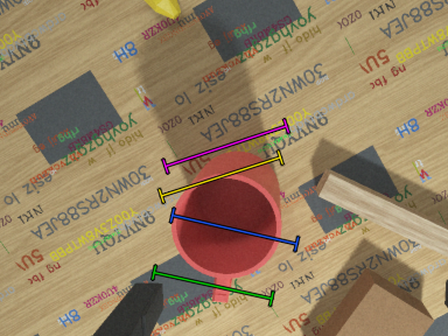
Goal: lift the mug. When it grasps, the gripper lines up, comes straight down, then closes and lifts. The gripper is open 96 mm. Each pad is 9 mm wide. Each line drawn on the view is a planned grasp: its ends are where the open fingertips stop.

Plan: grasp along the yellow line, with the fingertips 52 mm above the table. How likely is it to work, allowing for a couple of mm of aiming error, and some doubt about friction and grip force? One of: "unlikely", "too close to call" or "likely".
unlikely
